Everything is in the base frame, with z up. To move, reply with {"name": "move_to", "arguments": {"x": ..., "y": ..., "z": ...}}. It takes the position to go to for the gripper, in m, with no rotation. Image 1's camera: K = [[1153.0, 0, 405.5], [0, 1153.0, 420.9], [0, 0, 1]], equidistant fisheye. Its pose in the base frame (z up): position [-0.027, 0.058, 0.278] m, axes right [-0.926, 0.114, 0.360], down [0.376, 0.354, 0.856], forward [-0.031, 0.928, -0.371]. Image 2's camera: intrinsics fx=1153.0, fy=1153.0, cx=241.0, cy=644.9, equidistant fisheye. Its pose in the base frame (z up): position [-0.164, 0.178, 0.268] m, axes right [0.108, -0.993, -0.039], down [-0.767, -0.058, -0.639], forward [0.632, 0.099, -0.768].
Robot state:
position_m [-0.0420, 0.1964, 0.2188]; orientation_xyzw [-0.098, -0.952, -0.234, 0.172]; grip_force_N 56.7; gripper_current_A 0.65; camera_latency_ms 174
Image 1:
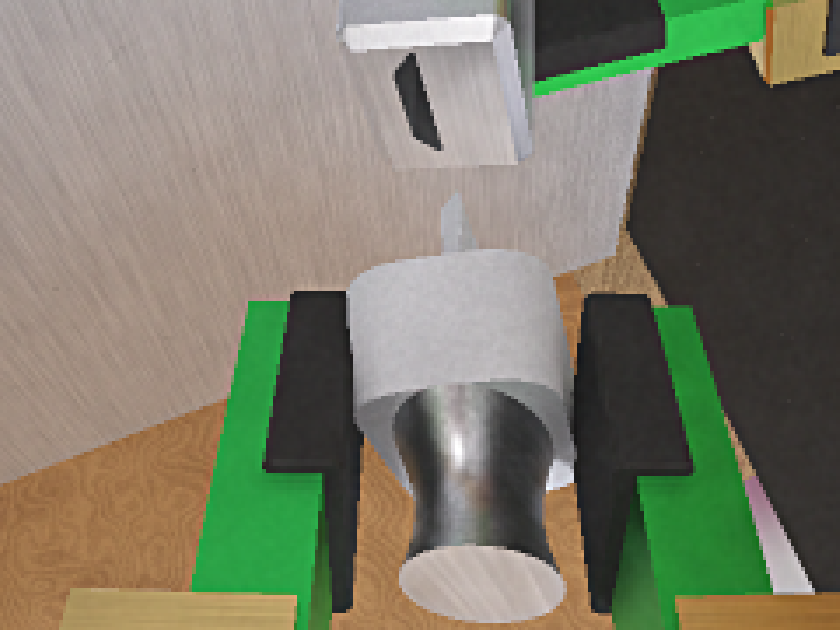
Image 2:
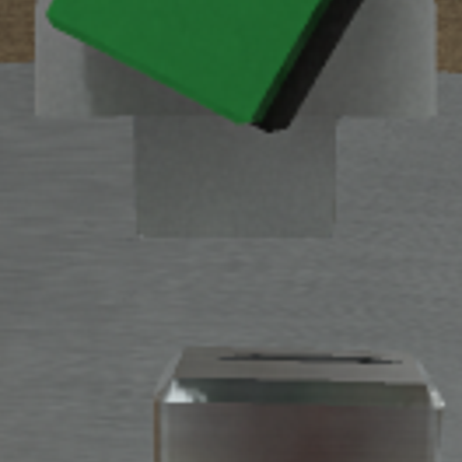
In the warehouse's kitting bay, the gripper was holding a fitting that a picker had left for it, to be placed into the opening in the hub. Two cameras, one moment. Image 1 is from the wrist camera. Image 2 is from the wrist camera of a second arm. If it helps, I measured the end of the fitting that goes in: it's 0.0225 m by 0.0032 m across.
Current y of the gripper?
0.1964 m

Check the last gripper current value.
0.65 A
